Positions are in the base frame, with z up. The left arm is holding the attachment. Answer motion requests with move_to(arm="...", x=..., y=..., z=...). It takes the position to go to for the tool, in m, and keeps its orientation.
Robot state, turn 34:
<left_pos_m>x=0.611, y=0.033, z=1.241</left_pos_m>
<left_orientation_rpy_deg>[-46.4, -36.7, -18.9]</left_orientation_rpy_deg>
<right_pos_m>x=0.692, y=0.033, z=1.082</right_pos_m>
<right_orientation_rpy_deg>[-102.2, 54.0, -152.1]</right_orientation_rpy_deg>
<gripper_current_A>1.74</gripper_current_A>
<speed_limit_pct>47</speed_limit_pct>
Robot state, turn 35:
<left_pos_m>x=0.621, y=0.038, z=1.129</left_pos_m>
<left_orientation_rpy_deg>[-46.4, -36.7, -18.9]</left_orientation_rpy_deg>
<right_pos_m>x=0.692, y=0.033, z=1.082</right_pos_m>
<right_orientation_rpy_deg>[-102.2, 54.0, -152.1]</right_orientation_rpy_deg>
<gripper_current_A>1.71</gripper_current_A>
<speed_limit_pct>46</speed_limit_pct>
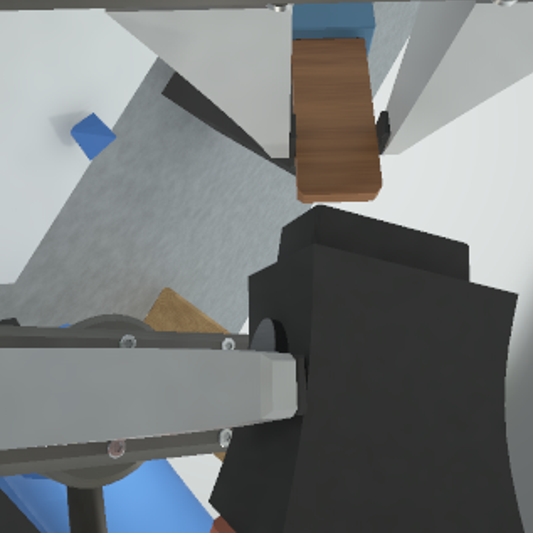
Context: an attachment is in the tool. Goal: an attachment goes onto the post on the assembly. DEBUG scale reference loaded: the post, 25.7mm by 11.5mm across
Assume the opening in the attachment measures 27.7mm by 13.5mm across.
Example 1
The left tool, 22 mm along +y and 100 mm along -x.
move_to(arm="left", x=0.521, y=0.060, z=1.129)
